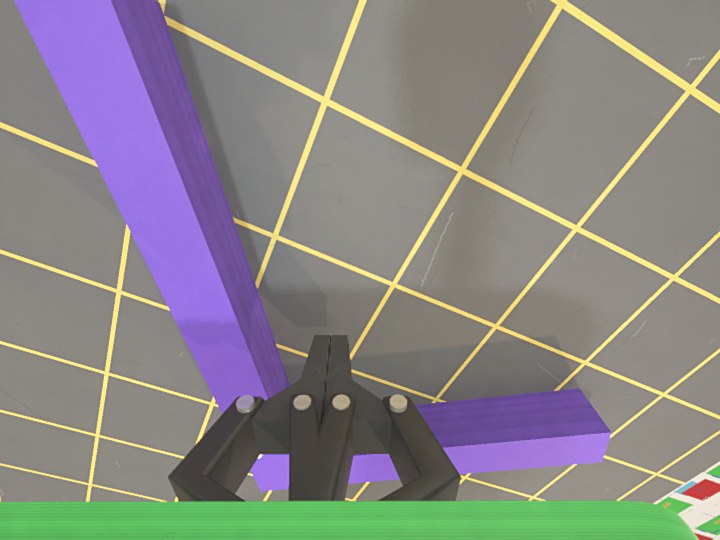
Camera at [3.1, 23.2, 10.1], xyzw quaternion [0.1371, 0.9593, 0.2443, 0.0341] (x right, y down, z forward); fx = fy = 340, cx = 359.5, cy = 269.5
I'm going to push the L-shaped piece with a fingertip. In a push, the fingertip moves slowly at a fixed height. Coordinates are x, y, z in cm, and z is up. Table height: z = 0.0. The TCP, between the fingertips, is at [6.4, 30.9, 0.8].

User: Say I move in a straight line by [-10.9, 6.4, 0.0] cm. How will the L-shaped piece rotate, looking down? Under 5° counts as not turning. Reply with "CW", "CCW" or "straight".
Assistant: straight

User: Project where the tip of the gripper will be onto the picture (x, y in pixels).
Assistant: [639, 409]
